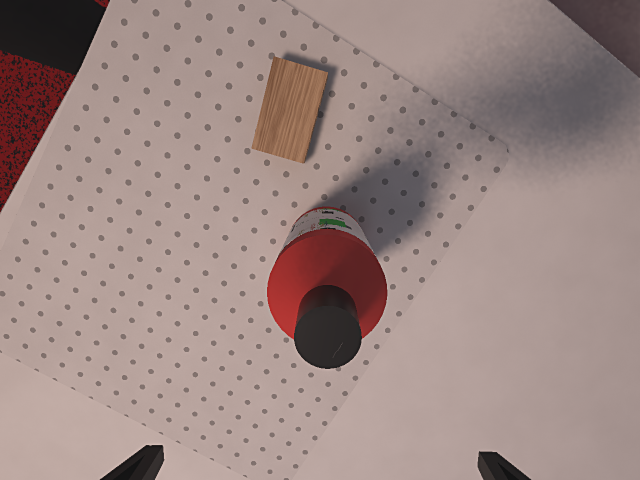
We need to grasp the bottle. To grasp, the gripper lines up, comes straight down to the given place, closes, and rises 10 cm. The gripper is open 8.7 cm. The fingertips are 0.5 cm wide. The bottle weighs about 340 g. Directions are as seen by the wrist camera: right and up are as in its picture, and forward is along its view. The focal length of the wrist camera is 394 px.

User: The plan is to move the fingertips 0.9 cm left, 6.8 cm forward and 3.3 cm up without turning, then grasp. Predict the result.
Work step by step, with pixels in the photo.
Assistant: Open fingertips: (204, 298) and (397, 301)
Their height above the table: 16.2 cm
Way in: clear.
The fingers overlap it by 1.8 cm from their tips.
They only catch its edge, so the first finger pushes it aside.
Answer: A finger catches its edge, and pushes it aside.

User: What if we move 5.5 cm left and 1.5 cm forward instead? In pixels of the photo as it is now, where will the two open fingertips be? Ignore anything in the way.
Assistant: (6, 427) and (282, 432)

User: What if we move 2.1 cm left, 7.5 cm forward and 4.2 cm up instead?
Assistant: (182, 276) and (368, 279)
